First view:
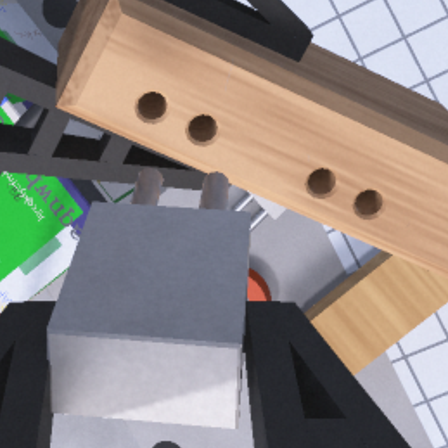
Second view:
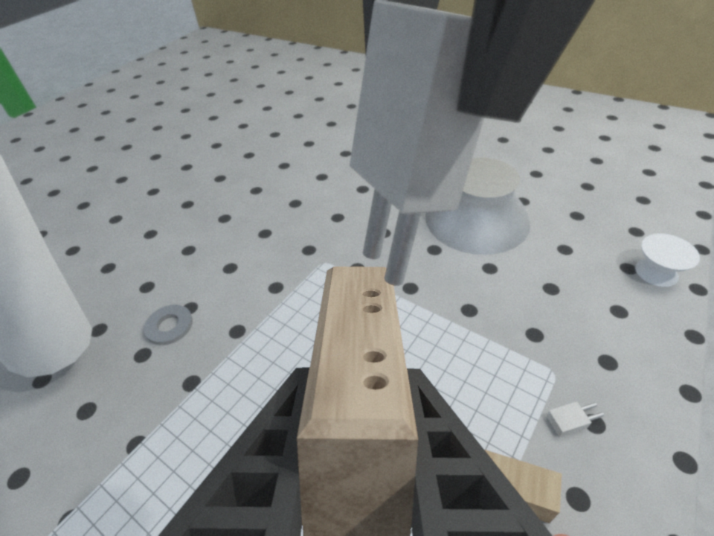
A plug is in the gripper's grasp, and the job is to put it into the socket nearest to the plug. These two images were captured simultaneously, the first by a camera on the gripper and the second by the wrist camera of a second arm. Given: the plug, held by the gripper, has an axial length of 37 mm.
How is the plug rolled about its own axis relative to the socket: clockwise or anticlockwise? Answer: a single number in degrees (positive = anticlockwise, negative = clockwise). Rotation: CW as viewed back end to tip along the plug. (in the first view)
26
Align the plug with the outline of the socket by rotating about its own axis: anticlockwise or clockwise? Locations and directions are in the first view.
clockwise
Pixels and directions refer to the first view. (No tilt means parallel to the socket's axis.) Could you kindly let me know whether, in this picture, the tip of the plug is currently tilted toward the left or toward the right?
The tip is tilted toward the right.
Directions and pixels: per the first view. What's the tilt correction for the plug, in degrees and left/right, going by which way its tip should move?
12° left
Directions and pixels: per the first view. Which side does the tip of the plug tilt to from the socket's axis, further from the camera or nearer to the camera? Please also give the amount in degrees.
nearer, 1°
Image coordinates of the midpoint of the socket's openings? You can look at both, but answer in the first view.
(178, 118)
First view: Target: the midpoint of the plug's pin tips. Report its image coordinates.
(183, 181)
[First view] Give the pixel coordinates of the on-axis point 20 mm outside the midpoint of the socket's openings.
(194, 176)
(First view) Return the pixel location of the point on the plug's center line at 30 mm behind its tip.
(152, 331)
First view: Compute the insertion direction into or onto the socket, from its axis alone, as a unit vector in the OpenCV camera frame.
[-0.08, -0.28, 0.96]
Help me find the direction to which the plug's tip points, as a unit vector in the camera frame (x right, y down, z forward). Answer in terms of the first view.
[0.12, -0.34, 0.93]
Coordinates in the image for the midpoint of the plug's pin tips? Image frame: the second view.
(382, 266)
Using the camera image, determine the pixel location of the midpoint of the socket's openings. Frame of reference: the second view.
(374, 367)
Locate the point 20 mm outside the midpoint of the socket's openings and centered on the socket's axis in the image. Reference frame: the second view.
(376, 267)
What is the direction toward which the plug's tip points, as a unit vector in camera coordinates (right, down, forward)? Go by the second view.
[-0.15, 0.84, 0.52]
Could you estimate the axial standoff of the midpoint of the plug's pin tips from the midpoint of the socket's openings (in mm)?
20.7 mm
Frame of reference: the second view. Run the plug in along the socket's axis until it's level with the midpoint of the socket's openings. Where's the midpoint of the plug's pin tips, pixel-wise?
(379, 371)
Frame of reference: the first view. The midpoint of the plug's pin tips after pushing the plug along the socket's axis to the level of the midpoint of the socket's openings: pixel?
(167, 120)
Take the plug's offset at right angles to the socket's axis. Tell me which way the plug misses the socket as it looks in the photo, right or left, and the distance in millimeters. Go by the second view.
Right, 0.9 millimeters
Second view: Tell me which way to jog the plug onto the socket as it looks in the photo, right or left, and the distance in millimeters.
Left, 0.9 millimeters
